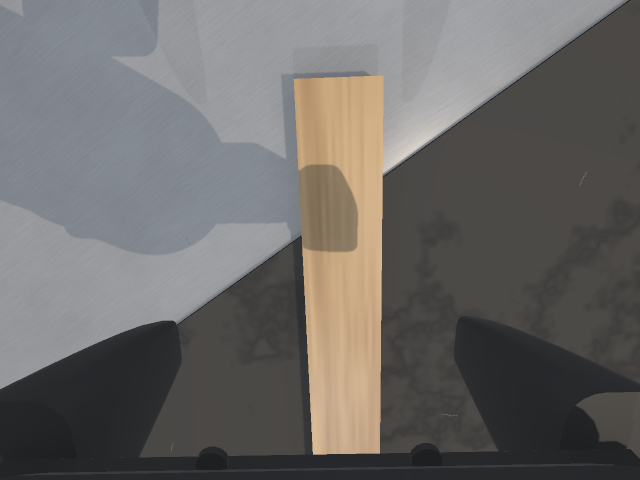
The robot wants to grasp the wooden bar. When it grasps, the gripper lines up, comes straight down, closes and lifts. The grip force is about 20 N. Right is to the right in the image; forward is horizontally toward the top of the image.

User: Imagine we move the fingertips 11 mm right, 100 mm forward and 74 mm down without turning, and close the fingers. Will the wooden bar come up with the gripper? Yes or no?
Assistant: No

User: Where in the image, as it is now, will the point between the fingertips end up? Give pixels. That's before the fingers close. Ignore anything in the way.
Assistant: (341, 42)
